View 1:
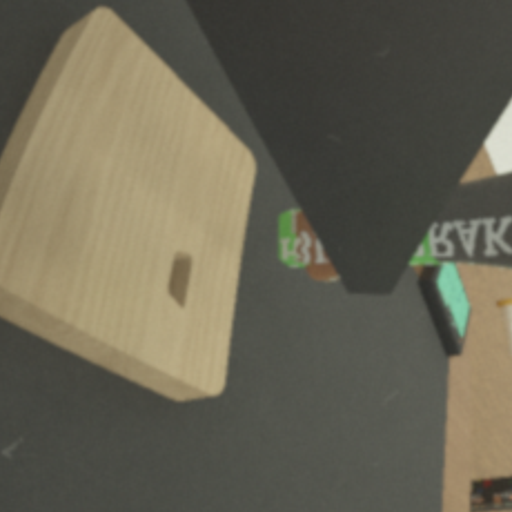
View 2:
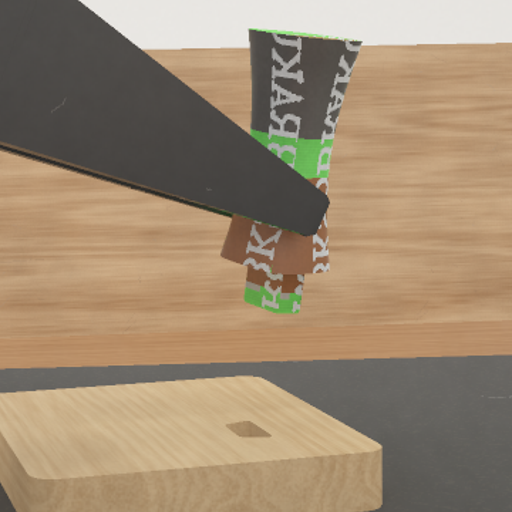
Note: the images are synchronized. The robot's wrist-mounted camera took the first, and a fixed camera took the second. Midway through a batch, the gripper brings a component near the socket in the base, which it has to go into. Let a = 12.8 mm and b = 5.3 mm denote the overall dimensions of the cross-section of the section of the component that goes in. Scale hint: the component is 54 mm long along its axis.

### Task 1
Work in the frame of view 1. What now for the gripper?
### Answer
Swing the component's back end 9 degrees up in the image, pivoting on its tip. Turn it 25 degrees clockwise, as seen from its back end. Move the component 0.13 cm down in the image and 1.08 cm toward the camera. Then push it straight in.

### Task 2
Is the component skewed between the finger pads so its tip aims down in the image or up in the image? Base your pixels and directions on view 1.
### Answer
up
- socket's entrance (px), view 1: (180, 276)
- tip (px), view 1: (285, 238)
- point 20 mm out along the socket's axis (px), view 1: (250, 254)
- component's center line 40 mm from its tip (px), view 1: (463, 224)
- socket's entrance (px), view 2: (246, 429)
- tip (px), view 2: (268, 306)
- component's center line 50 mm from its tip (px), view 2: (302, 56)
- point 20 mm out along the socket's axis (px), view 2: (245, 329)
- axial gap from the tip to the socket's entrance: 2.29 cm
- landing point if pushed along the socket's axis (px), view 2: (269, 418)
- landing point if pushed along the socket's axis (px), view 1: (206, 262)

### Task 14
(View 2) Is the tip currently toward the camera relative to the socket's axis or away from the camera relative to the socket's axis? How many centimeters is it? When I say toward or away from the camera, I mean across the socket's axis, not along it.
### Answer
away, 0.99 cm

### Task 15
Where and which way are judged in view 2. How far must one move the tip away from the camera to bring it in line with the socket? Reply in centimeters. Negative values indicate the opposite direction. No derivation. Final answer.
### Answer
-0.99
